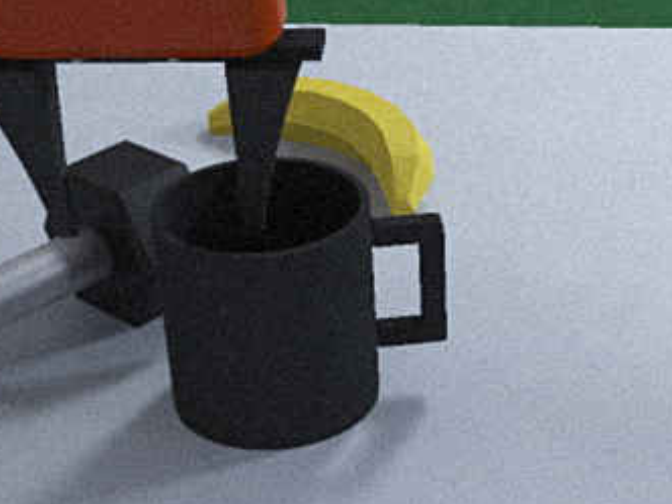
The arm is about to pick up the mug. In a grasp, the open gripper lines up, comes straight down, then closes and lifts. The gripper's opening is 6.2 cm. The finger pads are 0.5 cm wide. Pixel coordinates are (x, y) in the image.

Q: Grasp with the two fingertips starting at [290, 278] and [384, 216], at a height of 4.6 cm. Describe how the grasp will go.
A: It's held firmly, and lifts cleanly.
